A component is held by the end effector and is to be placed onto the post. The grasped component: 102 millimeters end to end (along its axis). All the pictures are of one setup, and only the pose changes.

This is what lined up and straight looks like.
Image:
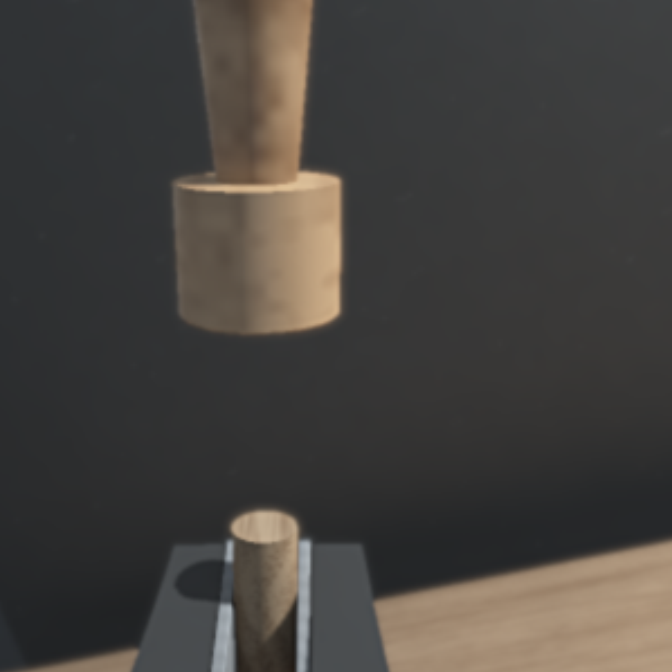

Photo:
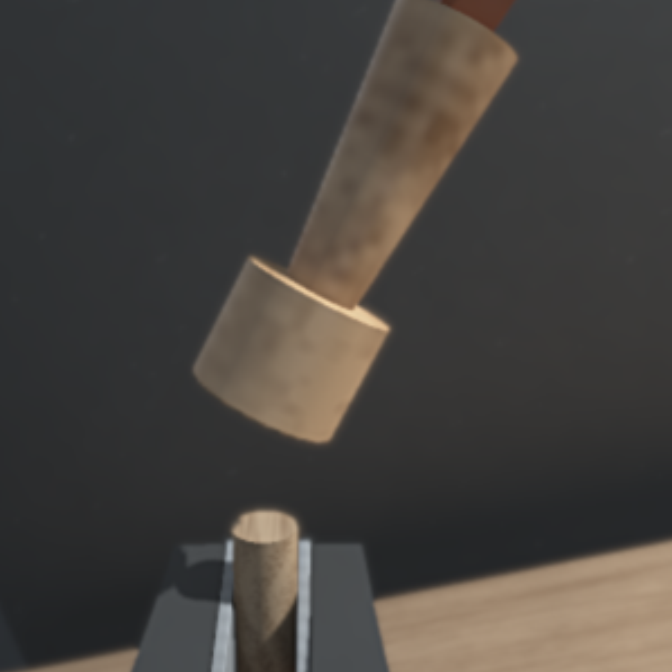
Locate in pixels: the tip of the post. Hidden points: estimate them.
(264, 526)

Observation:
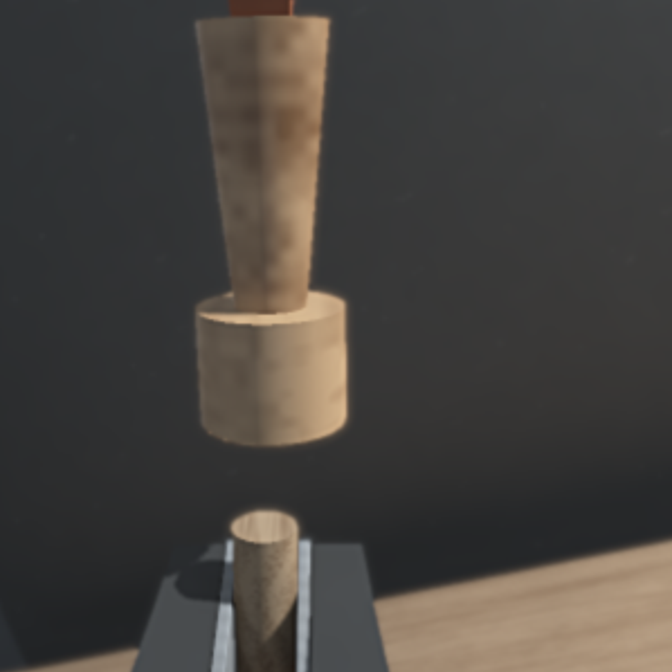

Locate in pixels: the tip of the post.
(264, 526)

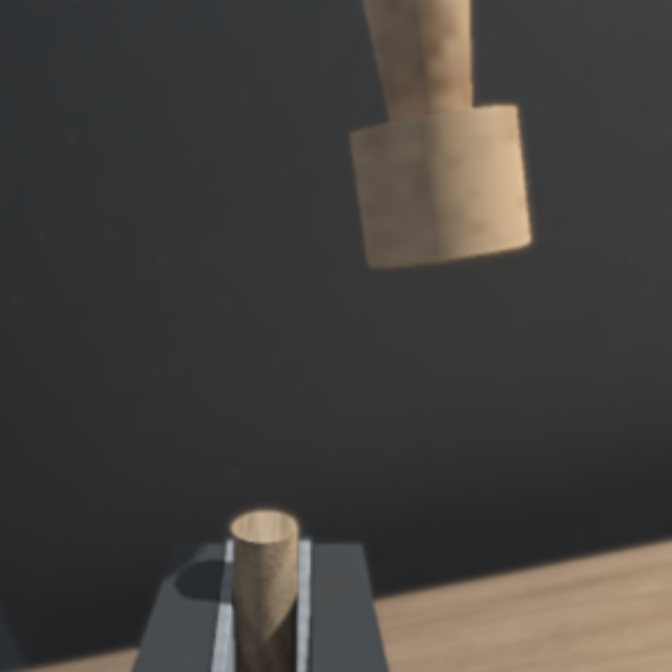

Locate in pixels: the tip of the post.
(264, 526)

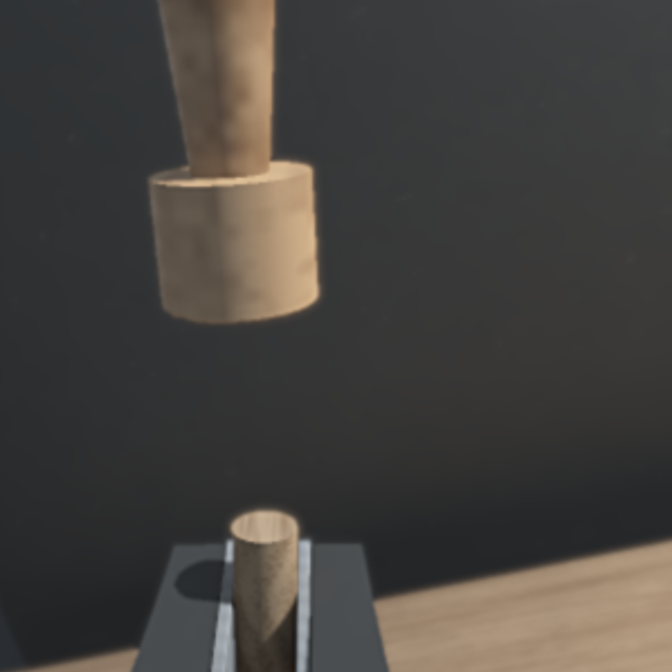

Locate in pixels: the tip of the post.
(264, 526)
